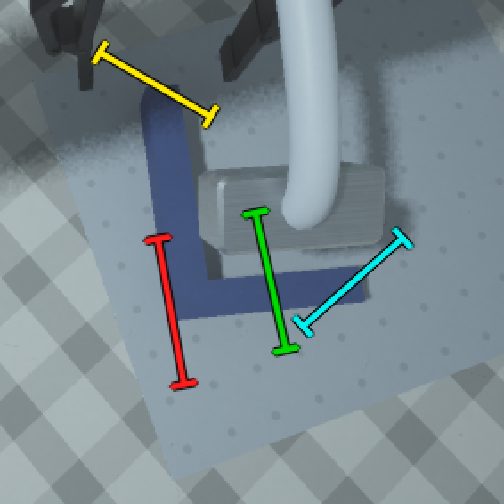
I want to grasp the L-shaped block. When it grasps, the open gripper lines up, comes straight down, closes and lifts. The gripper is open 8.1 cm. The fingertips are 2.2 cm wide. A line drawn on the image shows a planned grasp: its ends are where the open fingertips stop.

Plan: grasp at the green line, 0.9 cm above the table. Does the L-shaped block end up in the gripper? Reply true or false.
true
